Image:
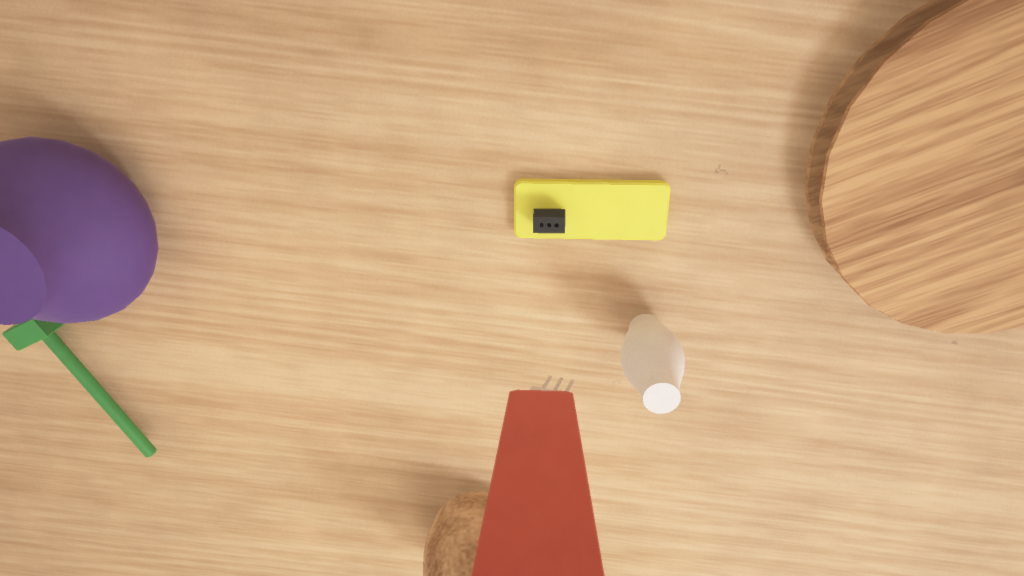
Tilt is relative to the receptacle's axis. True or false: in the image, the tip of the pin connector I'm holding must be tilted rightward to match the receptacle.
False
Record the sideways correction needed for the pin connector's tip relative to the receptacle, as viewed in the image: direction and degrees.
Left, 16°
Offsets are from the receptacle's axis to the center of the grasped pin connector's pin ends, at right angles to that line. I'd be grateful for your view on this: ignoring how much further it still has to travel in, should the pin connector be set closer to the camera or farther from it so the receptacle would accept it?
closer
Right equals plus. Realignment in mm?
-3.4 mm
